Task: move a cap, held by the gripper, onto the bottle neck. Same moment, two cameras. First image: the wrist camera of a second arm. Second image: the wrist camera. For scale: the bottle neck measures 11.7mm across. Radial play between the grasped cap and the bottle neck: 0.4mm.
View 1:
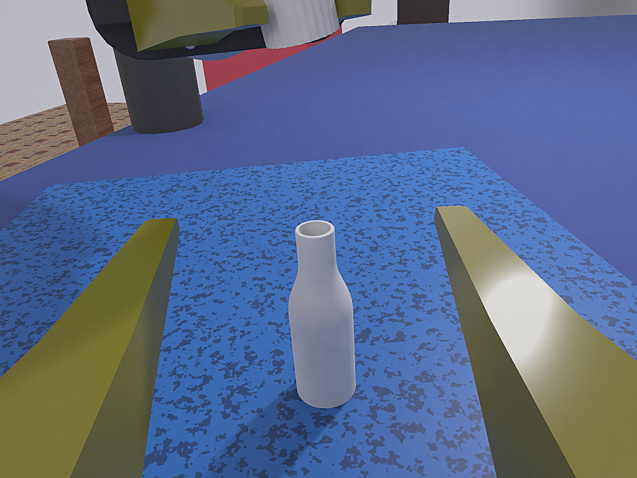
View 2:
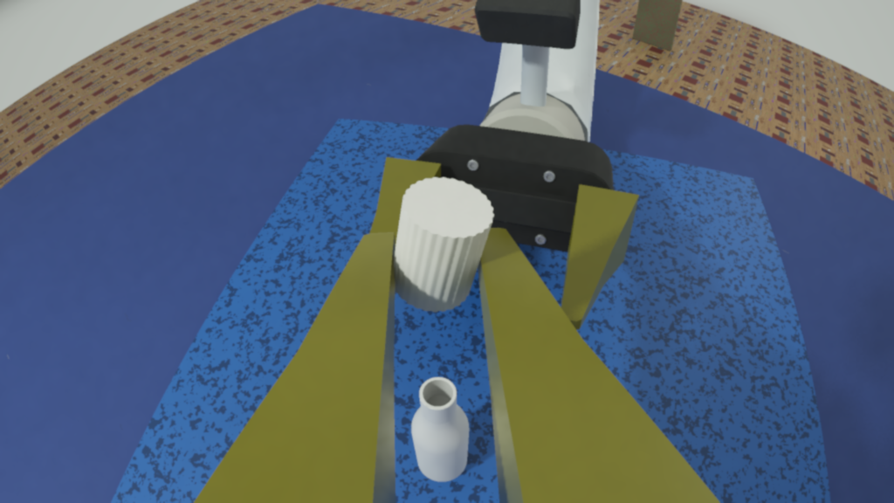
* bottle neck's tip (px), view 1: (314, 228)
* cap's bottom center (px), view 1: (302, 36)
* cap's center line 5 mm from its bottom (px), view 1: (297, 14)
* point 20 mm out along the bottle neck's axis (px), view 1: (309, 164)
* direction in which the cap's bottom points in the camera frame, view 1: [0.23, 0.82, 0.53]
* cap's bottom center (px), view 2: (431, 280)
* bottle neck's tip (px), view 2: (437, 392)
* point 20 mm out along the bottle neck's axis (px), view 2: (435, 360)
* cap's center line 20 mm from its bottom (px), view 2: (446, 214)
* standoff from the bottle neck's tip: 53 mm
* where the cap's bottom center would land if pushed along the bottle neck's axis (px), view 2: (437, 387)
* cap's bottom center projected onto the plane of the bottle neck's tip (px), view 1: (316, 231)
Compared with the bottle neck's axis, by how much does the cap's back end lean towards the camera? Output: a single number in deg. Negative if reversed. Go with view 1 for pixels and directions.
4
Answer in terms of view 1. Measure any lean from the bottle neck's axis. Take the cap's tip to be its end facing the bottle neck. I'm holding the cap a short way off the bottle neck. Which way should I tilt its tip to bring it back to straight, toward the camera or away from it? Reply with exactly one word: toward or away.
toward
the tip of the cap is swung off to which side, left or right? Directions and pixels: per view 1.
right
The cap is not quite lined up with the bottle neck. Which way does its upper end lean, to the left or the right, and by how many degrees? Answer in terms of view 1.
To the left, 10°
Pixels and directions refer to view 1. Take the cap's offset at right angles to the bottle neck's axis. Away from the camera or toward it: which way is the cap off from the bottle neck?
toward
